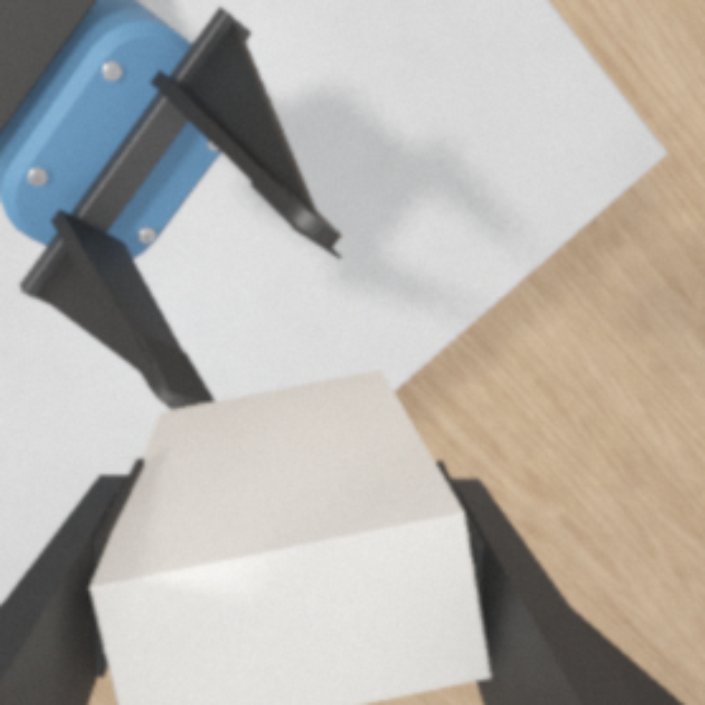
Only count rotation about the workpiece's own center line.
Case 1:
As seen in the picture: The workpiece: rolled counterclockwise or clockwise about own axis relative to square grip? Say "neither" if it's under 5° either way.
Counterclockwise
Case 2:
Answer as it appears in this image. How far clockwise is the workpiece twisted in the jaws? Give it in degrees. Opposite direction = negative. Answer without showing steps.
-11
